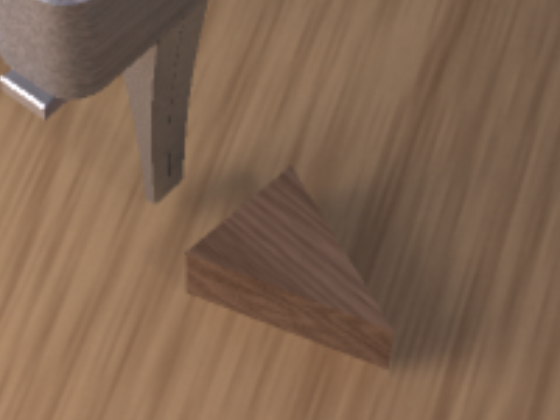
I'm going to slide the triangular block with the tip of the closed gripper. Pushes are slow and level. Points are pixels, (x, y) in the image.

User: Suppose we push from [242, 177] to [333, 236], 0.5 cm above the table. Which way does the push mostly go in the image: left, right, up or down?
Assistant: right

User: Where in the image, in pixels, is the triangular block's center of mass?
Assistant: [288, 268]

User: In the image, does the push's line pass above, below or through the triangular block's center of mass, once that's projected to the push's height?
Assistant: Above it

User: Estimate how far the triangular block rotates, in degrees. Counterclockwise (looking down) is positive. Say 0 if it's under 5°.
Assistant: -32
